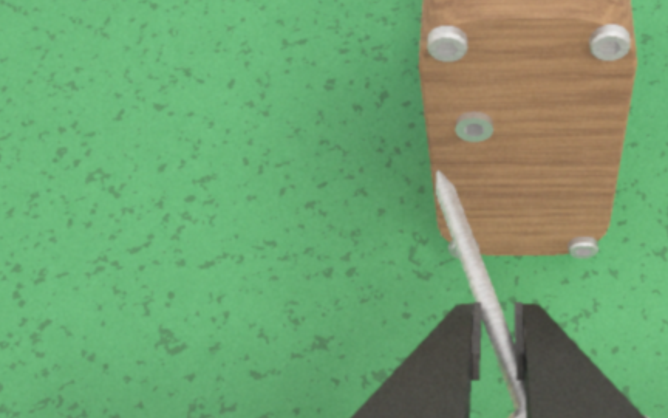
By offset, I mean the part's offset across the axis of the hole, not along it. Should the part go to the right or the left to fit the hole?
It should go to the right.
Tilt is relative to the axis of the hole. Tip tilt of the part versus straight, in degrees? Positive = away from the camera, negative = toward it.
+12°
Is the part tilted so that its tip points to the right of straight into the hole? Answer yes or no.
no
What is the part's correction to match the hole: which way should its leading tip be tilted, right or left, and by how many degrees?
Right, 16 degrees
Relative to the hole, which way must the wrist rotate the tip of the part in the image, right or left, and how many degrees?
Right, 16 degrees
